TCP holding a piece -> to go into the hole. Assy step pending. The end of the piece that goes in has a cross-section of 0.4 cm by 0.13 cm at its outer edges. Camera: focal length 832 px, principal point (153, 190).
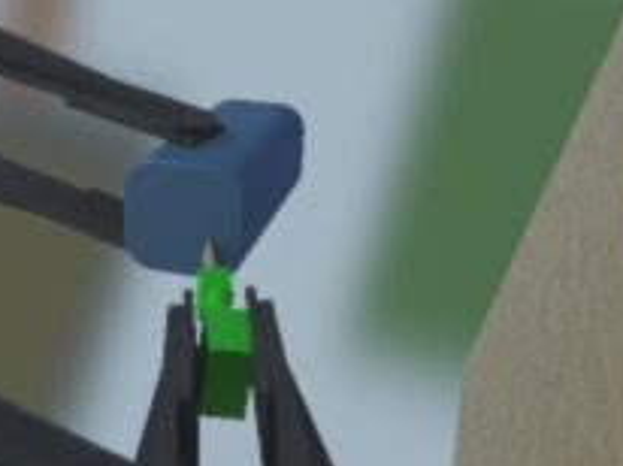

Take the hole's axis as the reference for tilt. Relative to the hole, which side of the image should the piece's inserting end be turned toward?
Right
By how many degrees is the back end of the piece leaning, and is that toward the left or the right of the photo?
20.7°, toward the right.
